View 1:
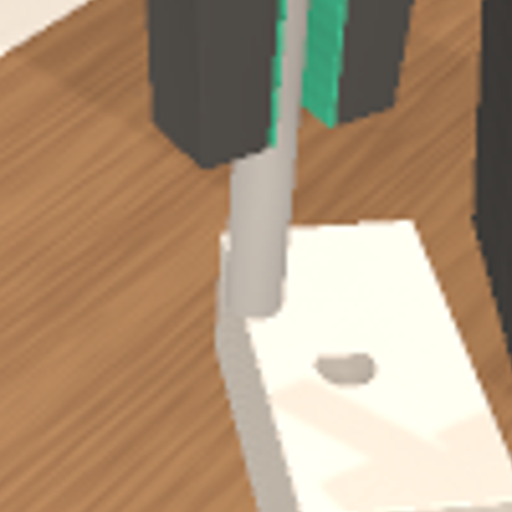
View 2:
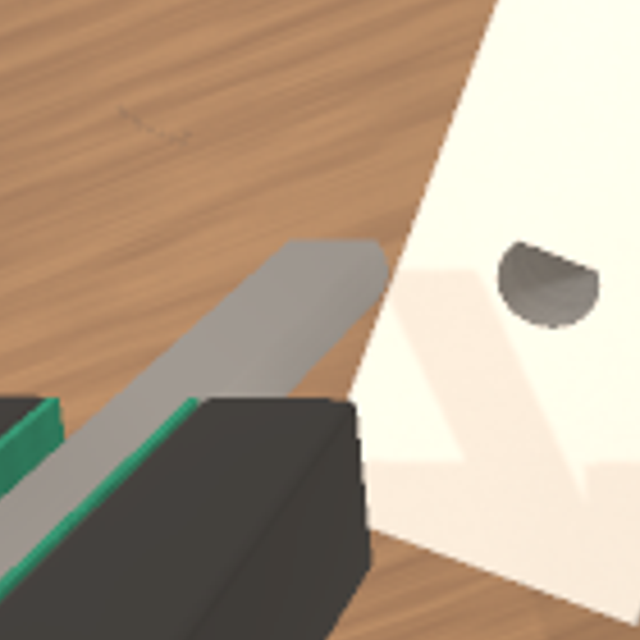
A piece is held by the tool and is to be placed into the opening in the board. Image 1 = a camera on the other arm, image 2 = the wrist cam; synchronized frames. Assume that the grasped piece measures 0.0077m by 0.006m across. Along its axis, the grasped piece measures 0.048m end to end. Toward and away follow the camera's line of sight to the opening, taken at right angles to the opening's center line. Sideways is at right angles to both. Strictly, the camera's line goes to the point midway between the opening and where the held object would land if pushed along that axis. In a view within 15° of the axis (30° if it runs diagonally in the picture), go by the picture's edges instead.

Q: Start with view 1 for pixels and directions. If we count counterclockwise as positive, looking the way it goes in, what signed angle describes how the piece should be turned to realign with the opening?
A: -23°
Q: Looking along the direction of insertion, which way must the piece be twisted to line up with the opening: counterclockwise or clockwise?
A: clockwise
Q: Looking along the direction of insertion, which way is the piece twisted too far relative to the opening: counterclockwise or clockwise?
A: counterclockwise
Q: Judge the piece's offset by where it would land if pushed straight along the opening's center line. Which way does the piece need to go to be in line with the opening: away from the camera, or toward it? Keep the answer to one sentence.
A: It needs to go away from the camera.
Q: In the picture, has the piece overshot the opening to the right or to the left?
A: It has overshot to the left.
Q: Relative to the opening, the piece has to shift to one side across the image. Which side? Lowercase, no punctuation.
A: right
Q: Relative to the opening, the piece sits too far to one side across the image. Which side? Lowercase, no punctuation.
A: left
